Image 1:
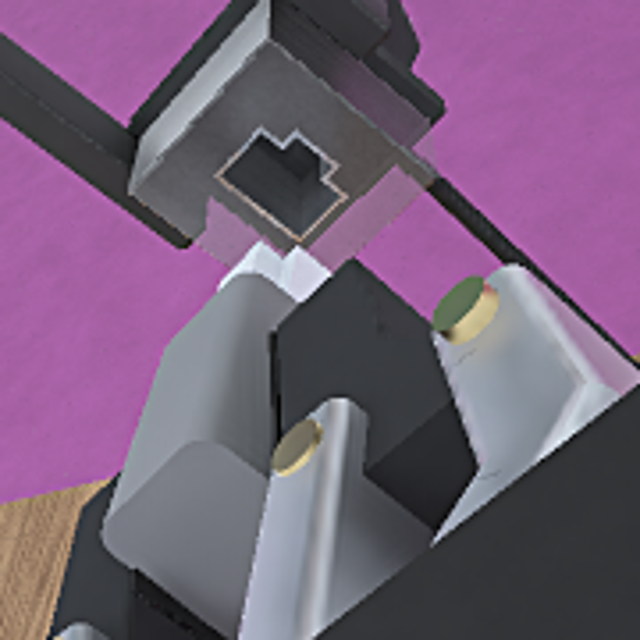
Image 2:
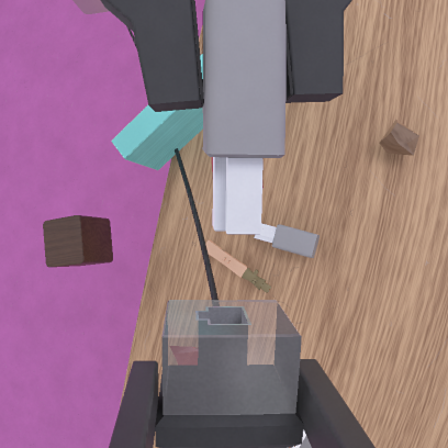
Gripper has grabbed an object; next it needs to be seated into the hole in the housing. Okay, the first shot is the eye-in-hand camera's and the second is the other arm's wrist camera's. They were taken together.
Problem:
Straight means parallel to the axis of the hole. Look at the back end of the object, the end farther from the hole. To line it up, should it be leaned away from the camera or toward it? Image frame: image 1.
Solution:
Away

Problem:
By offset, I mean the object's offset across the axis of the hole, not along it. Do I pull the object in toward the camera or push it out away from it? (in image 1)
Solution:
Pull it in toward the camera, 4.0 mm.

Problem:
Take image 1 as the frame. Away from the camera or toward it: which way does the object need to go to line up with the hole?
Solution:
toward

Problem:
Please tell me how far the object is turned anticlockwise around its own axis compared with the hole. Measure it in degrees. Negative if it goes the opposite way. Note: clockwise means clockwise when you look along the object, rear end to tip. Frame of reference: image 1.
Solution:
+1

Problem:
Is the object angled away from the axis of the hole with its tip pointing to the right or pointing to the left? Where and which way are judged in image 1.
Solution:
Right

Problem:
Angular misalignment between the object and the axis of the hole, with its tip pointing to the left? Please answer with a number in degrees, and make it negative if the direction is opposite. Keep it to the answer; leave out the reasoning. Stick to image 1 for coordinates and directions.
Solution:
-5

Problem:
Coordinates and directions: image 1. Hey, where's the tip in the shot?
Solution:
[282, 293]

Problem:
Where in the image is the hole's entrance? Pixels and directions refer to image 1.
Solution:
[280, 186]

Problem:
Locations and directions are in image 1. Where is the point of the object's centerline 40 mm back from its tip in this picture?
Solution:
[234, 510]

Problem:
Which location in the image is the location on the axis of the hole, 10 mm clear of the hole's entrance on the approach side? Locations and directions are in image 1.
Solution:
[278, 227]

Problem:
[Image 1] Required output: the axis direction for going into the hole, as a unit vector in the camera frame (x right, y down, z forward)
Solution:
[0.09, -0.57, 0.82]

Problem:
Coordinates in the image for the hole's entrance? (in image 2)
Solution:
[227, 315]

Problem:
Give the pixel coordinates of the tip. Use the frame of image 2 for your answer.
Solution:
[240, 228]

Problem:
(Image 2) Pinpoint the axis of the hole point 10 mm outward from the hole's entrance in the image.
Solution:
[228, 267]

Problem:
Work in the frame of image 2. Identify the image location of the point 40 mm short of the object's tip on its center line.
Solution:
[242, 30]

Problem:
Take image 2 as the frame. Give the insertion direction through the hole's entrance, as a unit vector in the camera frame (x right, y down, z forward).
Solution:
[0.00, 0.98, 0.20]

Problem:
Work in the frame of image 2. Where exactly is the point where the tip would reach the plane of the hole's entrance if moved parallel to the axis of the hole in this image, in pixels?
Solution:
[238, 311]

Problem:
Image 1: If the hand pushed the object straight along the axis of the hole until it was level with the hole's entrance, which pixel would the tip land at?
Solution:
[285, 217]

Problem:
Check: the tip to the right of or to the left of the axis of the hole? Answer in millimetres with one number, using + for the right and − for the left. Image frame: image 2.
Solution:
+2.4
